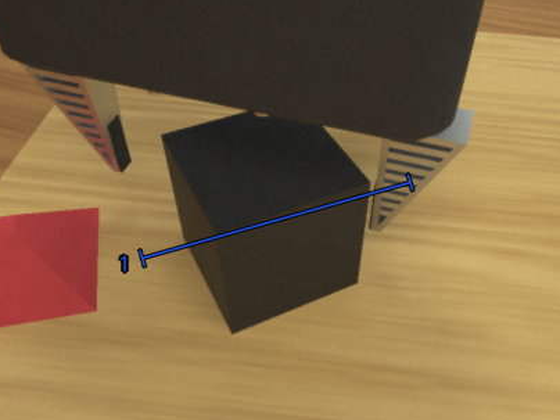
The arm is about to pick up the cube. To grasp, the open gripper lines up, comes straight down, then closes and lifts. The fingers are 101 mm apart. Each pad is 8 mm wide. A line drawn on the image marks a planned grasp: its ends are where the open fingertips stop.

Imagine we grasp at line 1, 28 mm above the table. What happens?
It's held firmly, and lifts cleanly.
